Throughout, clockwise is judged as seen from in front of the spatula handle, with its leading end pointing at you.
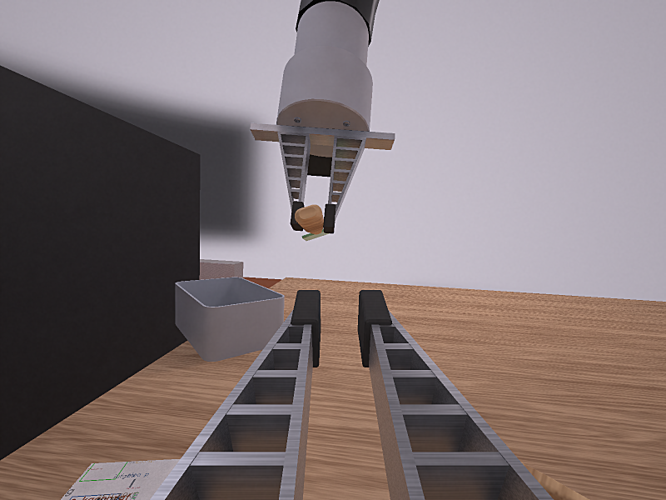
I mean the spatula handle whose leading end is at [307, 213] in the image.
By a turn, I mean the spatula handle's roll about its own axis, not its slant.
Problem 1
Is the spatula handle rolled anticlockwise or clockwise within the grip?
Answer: Anticlockwise
